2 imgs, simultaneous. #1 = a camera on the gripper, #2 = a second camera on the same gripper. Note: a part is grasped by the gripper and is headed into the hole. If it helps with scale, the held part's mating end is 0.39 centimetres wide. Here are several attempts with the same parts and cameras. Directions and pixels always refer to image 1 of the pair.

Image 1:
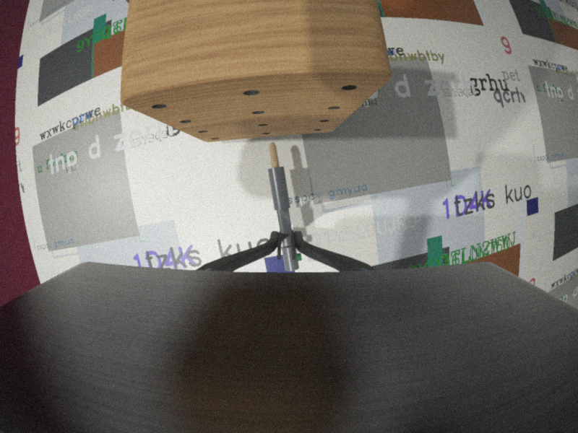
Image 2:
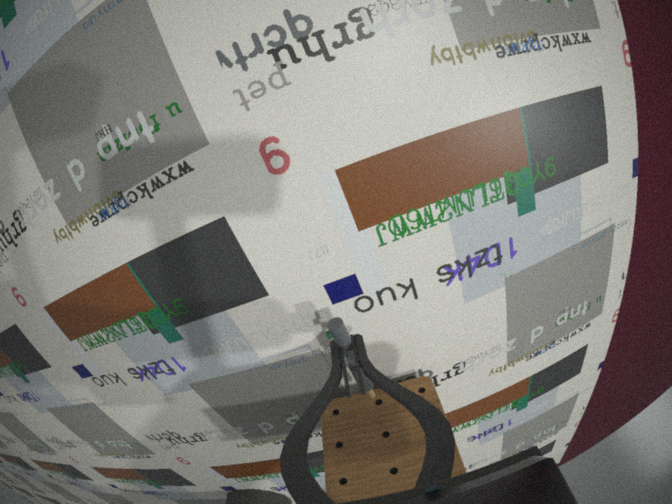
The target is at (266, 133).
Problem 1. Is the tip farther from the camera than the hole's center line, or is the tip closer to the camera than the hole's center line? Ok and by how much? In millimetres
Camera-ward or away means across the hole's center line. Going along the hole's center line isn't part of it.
Farther, 2 mm
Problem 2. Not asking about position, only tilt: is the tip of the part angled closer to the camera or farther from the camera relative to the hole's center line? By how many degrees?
Farther, 3°
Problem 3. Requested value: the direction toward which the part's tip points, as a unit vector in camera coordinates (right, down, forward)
[-0.16, -0.98, -0.07]

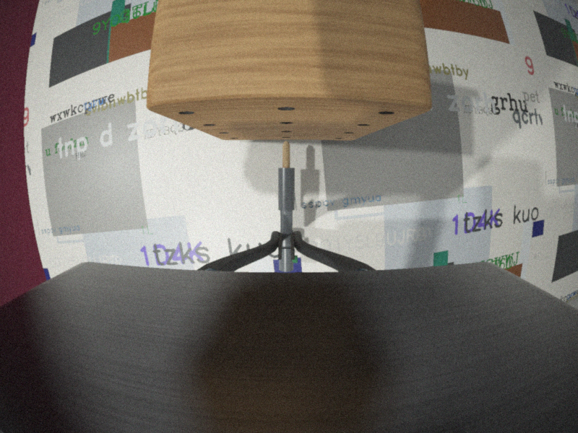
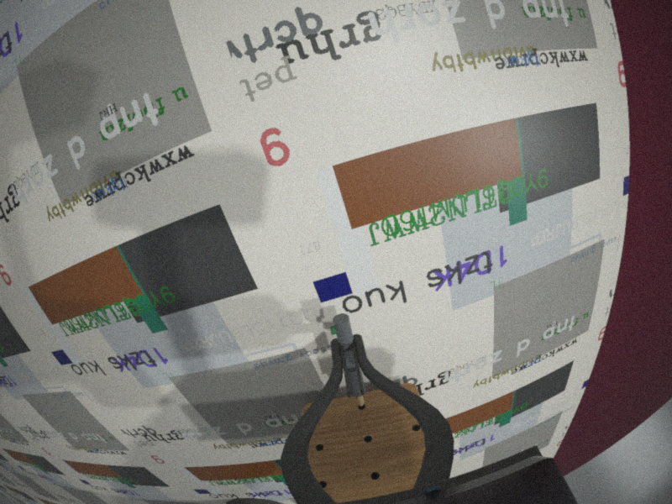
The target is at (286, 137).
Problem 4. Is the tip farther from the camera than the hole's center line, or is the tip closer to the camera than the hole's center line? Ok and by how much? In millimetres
0 mm
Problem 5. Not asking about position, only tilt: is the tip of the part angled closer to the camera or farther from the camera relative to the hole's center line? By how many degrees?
0°
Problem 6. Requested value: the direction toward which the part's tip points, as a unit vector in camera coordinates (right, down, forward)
[0.00, -0.99, -0.15]

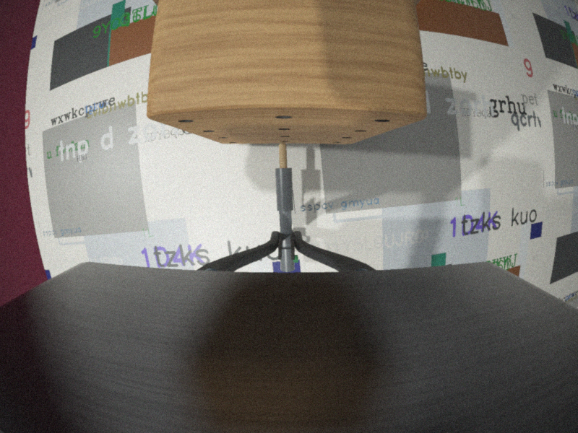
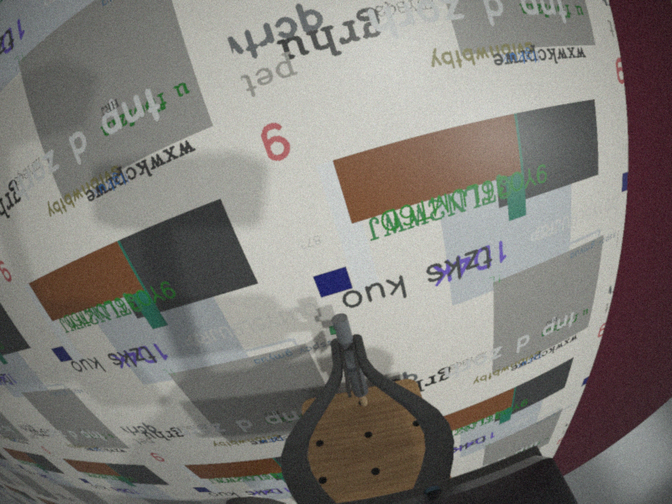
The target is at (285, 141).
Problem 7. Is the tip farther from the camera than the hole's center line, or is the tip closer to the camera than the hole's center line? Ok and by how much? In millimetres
Closer, 3 mm
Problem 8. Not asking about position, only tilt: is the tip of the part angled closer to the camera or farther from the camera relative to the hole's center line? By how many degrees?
Closer, 1°
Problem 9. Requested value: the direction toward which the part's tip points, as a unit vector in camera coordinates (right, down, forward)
[-0.04, -0.99, -0.16]

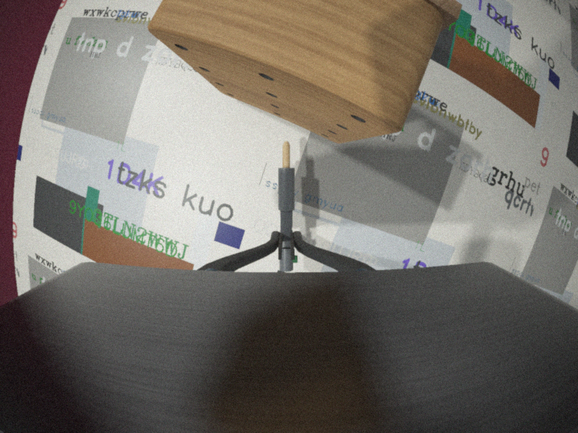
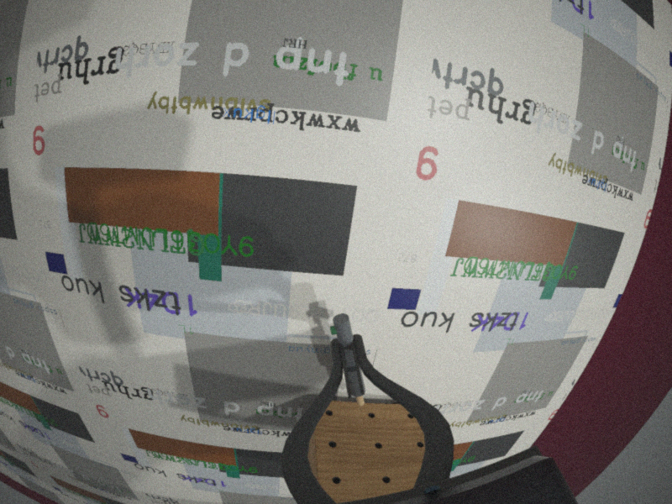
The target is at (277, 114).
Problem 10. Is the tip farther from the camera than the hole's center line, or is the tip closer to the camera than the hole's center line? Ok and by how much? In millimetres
Closer, 2 mm
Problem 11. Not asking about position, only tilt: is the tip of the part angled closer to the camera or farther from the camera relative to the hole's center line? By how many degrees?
Farther, 5°
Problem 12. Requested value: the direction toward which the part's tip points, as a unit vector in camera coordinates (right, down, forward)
[0.00, -0.99, -0.15]

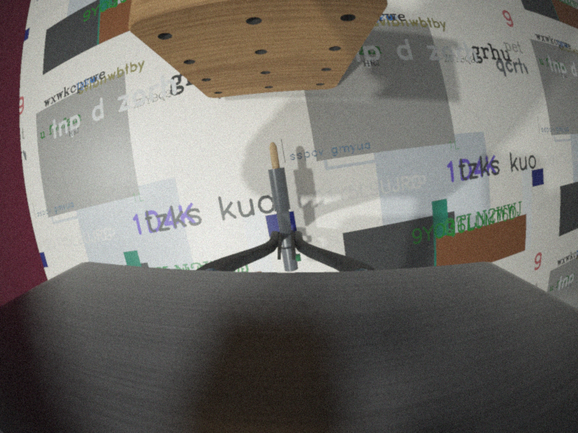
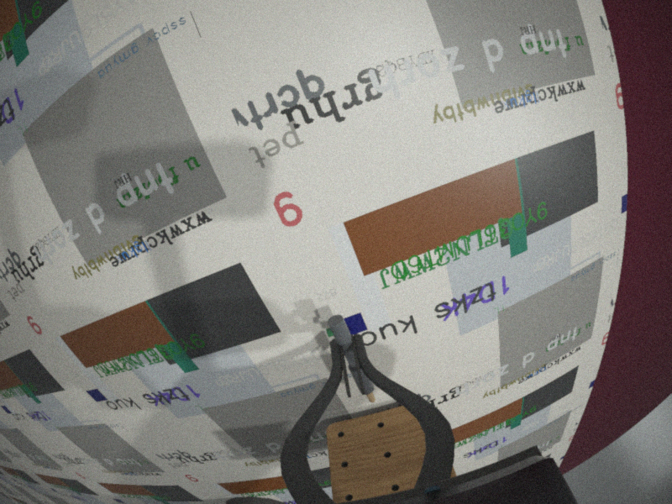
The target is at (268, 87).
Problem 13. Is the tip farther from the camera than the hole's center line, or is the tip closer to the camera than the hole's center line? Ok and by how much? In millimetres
Closer, 1 mm
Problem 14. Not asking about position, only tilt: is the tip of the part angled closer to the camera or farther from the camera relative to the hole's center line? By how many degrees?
0°
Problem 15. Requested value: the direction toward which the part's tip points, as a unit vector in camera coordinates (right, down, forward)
[-0.14, -0.98, -0.14]
